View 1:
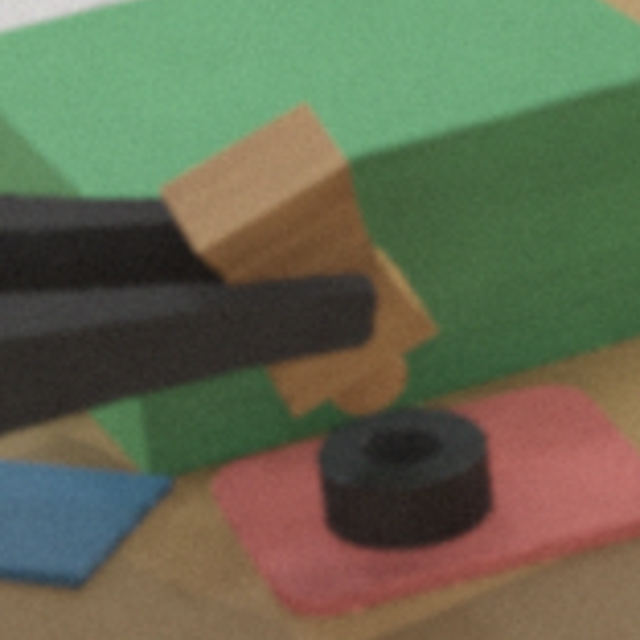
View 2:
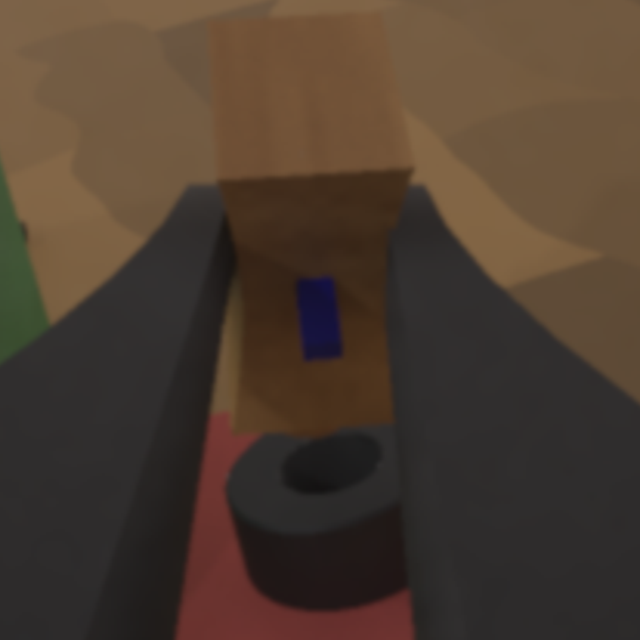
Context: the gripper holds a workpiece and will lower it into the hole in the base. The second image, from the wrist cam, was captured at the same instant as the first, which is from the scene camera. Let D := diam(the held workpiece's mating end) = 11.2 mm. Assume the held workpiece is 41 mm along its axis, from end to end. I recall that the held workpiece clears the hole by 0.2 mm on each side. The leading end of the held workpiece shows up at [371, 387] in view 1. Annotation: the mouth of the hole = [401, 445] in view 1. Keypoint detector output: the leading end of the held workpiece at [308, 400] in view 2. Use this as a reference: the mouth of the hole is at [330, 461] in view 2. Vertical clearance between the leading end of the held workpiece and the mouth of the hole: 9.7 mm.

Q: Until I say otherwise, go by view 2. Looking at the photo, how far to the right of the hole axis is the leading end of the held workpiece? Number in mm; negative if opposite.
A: -0.7
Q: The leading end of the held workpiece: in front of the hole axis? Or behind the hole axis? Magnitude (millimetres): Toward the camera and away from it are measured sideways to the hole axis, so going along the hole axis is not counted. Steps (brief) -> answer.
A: View 2: lower end at [308, 400], hole at [330, 461]
View 1: lower end at [371, 387], hole at [401, 445]
Let g be the gap along the axis, d the offset away from view 2's camera, and s the offset to the right in view 2
s ≈ -0.7 mm
In view 2 it looks 6.6 mm out along the axis: 0.85 g + 0.52 d = 6.6
In view 1 it looks -3.2 mm across the axis (right is positive): 0.94 d + 0.33 s = -3.2
Solving: g = 9.7 mm, d = -3.2 mm
=> In front, 3.2 mm
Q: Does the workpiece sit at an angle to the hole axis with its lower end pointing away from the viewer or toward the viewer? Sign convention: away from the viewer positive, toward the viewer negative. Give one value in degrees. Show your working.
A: If it were straight, the workpiece would be seen about 61° from end-on
It's seen about 40° from end-on
Its rear end leans 61 - 40 = 21° toward the viewer, so its lower end points away from the viewer
=> 21
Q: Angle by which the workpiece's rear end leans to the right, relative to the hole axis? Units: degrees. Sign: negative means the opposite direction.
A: 9
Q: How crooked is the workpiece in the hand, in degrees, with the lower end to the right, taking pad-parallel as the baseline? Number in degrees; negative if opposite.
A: 0
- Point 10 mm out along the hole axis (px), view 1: [394, 381]
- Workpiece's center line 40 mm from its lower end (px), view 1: [256, 182]
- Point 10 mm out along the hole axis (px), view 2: [310, 381]
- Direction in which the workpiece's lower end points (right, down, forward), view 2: [0.00, 0.80, 0.60]
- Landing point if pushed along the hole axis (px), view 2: [327, 478]
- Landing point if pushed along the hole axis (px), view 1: [379, 449]
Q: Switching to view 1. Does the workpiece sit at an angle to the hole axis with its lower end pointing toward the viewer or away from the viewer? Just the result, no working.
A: Away
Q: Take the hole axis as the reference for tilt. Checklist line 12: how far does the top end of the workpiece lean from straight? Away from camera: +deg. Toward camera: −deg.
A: -16°
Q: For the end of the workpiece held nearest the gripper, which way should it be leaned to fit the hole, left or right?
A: right
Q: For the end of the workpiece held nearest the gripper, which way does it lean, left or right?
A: left
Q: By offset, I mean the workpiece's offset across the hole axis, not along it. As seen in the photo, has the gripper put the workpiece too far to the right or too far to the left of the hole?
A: It has put it too far to the left.
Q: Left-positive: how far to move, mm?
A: -3.2 mm
